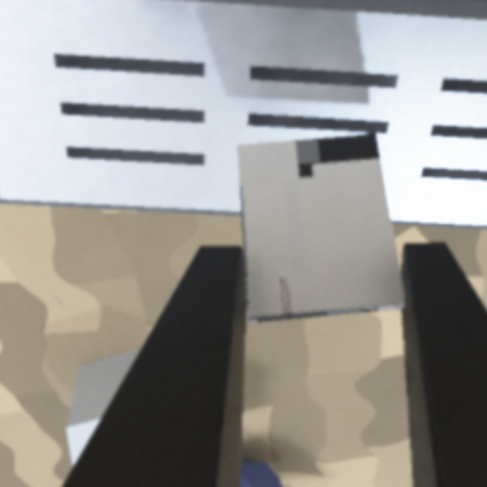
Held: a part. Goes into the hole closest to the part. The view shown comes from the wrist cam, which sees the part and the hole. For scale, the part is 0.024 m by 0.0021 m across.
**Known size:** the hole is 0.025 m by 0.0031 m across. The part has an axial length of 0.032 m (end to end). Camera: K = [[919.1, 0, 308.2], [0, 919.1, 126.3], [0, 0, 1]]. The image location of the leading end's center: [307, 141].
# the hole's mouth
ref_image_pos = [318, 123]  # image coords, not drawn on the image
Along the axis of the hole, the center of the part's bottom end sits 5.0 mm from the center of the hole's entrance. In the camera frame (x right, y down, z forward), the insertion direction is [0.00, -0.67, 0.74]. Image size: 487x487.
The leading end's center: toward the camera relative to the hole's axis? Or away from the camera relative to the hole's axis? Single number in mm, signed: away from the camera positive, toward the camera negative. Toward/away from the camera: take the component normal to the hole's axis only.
0
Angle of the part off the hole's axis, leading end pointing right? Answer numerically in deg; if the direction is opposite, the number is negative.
-5.2
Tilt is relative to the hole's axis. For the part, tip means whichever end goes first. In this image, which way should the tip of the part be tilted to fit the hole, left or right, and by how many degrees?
Right, 5.2 degrees
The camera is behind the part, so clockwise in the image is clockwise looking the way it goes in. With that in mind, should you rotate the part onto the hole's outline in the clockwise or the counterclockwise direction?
Rotate it in the clockwise direction.
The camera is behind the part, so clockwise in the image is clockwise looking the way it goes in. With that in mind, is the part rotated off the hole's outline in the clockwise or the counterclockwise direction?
It's rotated off in the counterclockwise direction.
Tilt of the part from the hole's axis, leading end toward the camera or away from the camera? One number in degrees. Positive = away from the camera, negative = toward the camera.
-11.8
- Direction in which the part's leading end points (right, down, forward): [-0.10, -0.81, 0.58]
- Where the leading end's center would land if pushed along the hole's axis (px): [306, 122]
